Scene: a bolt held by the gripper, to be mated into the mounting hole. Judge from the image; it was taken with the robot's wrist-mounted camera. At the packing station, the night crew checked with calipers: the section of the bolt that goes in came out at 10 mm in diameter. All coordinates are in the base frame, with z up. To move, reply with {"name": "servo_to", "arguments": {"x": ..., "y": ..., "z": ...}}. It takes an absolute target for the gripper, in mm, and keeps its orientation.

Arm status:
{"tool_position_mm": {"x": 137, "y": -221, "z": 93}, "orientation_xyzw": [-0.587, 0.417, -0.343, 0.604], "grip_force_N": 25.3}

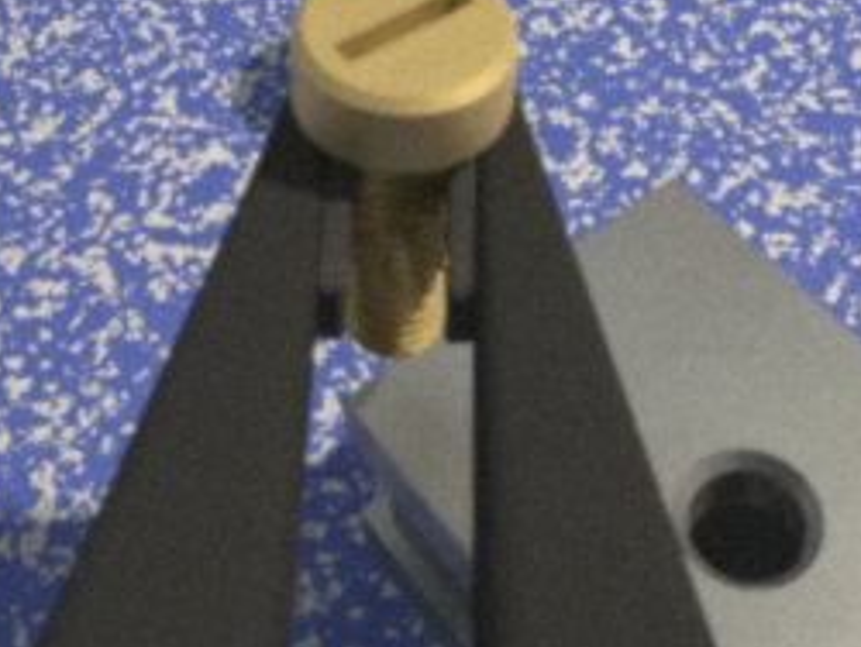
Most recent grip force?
25.3 N
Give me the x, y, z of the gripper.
{"x": 137, "y": -221, "z": 93}
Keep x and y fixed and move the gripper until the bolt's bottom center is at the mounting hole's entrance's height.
{"name": "servo_to", "arguments": {"x": 137, "y": -221, "z": 85}}
